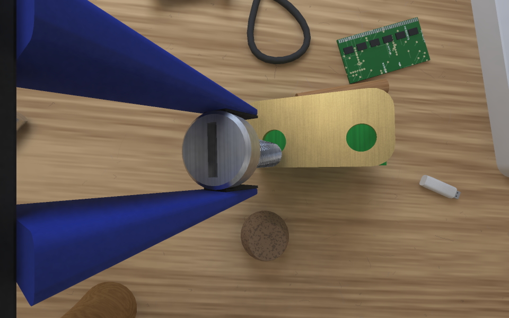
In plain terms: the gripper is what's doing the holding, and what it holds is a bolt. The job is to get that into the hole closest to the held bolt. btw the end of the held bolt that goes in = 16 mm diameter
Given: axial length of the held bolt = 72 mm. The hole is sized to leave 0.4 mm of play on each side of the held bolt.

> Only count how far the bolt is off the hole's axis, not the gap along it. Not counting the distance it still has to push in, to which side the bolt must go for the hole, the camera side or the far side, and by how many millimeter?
To the far side, 1.9 mm.
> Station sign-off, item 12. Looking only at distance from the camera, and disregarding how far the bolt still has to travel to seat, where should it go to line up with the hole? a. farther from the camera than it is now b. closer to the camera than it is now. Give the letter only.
a
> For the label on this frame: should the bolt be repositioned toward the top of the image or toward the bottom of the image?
Top
